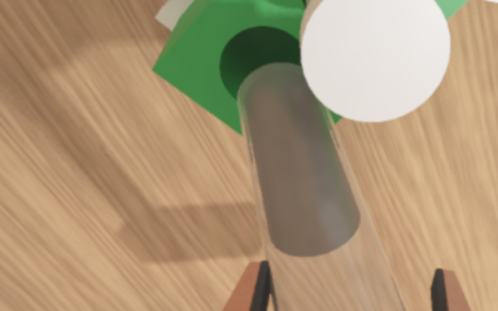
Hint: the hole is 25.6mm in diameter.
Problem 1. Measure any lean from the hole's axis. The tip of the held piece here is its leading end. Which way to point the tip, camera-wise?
Away from the camera.
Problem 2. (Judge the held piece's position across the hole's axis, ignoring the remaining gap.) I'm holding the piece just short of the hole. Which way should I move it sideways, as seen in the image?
Left.
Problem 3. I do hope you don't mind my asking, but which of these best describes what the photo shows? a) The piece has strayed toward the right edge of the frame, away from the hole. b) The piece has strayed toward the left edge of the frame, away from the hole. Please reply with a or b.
a
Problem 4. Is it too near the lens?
No
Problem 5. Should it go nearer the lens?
Yes
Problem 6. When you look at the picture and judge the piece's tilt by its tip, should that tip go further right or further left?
The tip should go further right.
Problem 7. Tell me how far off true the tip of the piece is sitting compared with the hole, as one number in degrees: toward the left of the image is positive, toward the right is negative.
9°
